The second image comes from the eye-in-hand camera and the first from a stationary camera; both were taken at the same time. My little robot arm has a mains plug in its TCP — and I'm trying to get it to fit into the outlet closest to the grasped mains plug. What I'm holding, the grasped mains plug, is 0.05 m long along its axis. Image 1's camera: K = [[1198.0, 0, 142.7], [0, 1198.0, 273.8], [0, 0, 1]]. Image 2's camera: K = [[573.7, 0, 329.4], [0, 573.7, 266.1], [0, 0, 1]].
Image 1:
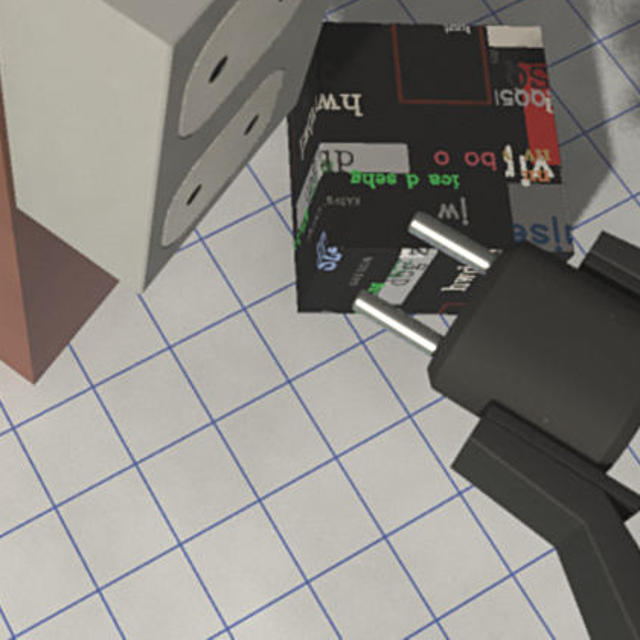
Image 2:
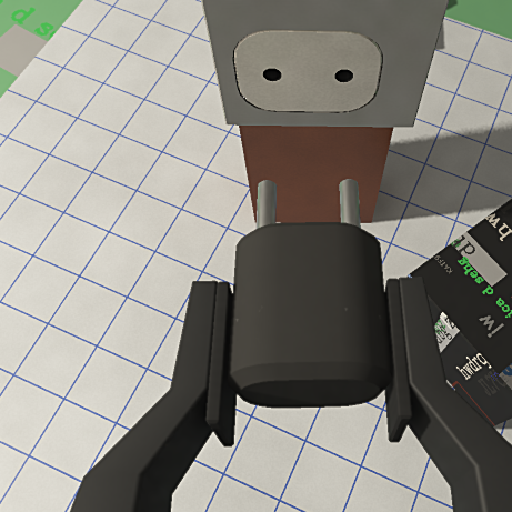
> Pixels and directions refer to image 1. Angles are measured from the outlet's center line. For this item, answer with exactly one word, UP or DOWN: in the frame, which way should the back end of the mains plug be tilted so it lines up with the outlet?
DOWN
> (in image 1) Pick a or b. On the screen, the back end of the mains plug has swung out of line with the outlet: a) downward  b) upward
b
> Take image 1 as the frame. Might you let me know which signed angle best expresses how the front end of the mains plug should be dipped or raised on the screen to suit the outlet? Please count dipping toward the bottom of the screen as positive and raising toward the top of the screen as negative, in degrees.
-3.2°
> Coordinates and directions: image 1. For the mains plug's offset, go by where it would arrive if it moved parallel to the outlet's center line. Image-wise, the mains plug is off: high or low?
High
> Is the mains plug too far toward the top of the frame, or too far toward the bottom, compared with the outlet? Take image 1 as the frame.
Too far toward the top
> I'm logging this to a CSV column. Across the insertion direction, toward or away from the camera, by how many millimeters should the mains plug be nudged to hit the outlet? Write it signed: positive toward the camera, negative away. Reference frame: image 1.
-3.6
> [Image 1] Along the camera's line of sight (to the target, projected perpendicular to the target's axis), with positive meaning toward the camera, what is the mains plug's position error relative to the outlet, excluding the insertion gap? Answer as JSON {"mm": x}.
{"mm": 3.6}
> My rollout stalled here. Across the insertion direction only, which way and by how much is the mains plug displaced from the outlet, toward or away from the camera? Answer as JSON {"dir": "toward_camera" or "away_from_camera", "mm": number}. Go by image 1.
{"dir": "toward_camera", "mm": 3.6}
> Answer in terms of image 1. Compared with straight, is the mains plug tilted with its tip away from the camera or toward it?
It's tilted with its tip away from the camera.
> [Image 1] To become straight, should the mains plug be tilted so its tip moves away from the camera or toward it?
It should be tilted so its tip moves toward the camera.
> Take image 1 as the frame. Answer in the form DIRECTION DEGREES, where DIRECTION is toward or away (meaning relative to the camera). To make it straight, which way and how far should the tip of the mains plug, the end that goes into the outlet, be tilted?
toward 5.9
